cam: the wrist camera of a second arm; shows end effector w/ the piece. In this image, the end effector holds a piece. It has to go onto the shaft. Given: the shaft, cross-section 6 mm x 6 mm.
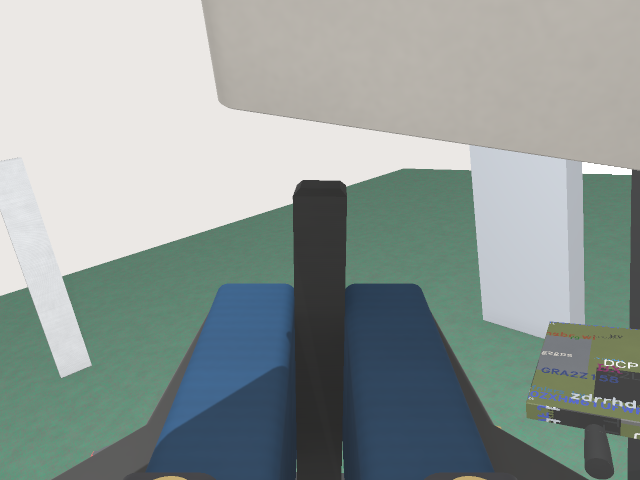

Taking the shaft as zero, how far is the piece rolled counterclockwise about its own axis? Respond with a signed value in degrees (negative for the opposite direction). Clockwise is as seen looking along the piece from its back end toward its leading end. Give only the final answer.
-13
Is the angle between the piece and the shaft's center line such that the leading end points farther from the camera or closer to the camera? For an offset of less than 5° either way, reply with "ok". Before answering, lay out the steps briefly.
If it were straight, the piece would be seen about 94° from end-on
It's seen about 66° from end-on
Its back end leans 94 - 66 = 28° closer to the camera, so its leading end points farther from the camera
Final answer: Farther
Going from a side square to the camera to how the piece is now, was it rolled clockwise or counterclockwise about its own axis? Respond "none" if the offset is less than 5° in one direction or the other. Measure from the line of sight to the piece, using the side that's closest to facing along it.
none
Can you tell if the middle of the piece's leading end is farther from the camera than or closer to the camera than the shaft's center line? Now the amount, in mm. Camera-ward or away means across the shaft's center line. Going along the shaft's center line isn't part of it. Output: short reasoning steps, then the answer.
Leading end at (456,34), shaft at (320,184)
Gap along the axis ≈ 16.1 mm
Pushed straight on, it lands at (444,184)
Its miss has a component of 3.3 px farther from the camera
Scale that way ≈ 1.78 px/mm
Offset = 3.3 / 1.78 = 1.9 mm
Final answer: 1.9 mm farther
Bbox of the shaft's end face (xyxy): [299, 180, 340, 188]
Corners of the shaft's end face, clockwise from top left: (302,180), (340,180), (340,188), (299,188)
